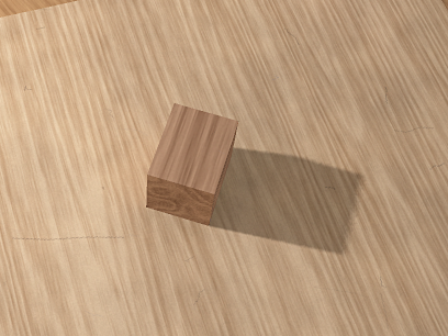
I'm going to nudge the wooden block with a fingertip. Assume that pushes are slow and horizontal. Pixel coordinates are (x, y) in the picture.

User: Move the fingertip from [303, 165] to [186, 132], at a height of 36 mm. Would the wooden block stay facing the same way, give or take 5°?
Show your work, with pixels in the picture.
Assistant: In the picture, it goes mostly left.
The center of mass is at [191, 165]. Projected to the push's height, it's at [193, 152].
The push's line passes above the center of mass.
Pushing left, above the center of mass, turns it counterclockwise.
Answer: No.
